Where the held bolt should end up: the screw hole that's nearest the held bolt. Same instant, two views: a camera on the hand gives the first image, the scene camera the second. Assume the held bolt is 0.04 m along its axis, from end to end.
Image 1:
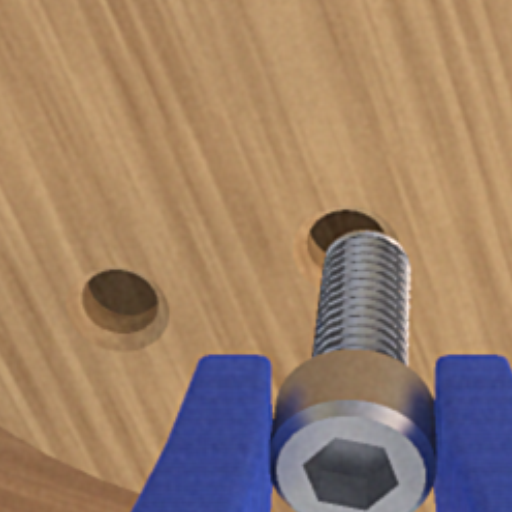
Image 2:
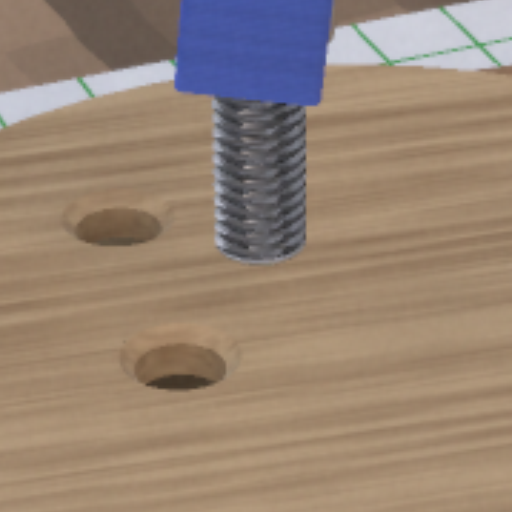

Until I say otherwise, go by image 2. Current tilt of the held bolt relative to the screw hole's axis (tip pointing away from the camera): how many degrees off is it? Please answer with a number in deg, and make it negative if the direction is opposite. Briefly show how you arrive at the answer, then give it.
If it were straight, the held bolt would be seen about 59° from end-on
It's seen about 60° from end-on
Its rear end leans 60 - 59 = 1° away from the camera, so its tip points towards the camera
So: -1

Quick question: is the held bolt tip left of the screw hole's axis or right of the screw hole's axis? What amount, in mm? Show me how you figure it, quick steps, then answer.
Tip at x=260, y=244, screw hole at x=180, y=356
Gap along the axis ≈ 19.6 mm
Pushed straight in, it lands at x=261, y=373
Its miss has a component of 81.4 px right
Scale that way ≈ 7.63 px/mm
Offset = 81.4 / 7.63 = 10.7 mm
So: 10.7 mm right

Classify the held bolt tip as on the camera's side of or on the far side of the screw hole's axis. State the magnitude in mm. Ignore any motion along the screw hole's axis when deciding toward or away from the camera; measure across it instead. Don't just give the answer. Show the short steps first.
Image 2: tip at x=260, y=244, screw hole at x=180, y=356
Image 1: tip at x=366, y=265, screw hole at x=346, y=251
Let g be the gap along the axis, d the offset away from image 2's camera, and s the offset to the right in image 2
s ≈ 10.7 mm
In image 2 it looks 13.9 mm out along the axis: 0.84 g + 0.55 d - 0.01 s = 13.9
In image 1 it looks 2.9 mm across the axis (right is positive): -0.99 d - 0.14 s = 2.9
Solving: g = 19.6 mm, d = -4.4 mm
So: 4.4 mm to the camera's side
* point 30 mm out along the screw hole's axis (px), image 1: x=337, y=379
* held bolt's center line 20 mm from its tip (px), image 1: x=359, y=359
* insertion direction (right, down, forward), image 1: [0.05, -0.46, 0.89]
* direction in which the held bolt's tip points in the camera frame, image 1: [0.07, -0.46, 0.89]
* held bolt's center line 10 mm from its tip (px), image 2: x=260, y=175
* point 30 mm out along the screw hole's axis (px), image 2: x=175, y=157
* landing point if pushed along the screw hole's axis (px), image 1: x=370, y=189

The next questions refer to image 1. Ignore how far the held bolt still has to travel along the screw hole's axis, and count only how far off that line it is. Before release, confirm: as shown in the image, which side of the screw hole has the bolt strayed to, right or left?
Right

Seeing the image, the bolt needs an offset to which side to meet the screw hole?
The left

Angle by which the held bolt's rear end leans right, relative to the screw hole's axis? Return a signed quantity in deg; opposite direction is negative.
-1

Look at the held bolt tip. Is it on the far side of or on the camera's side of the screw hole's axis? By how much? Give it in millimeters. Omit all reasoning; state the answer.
11.1 mm to the camera's side

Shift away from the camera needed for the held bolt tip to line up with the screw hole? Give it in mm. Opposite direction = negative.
11.1

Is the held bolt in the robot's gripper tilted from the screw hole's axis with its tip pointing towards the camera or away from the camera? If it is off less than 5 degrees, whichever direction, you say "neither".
neither
